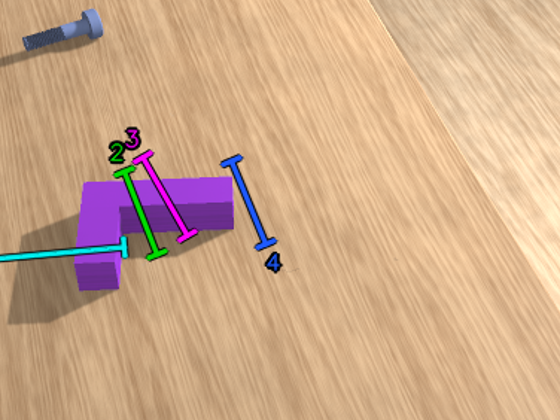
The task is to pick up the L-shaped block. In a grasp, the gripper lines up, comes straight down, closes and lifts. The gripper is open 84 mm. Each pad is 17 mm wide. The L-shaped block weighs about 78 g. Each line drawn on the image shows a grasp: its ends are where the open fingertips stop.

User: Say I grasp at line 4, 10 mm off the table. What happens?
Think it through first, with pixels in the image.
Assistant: Open fingertips: (231, 161) and (265, 244)
Way in: clear.
The fingers overlap it by 14 mm from their tips.
They only catch its edge, so the first finger pushes it aside.
Answer: A finger catches its edge, and pushes it aside.
